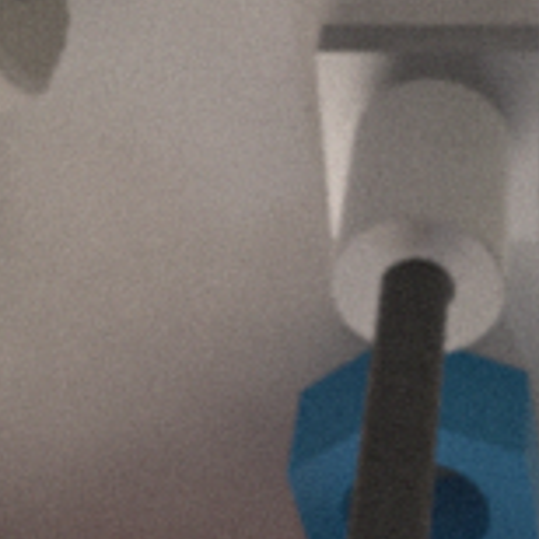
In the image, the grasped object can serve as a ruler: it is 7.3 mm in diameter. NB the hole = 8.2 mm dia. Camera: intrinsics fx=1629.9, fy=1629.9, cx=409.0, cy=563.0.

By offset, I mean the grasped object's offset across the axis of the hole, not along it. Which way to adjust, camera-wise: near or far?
Far.

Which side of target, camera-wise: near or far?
Near.
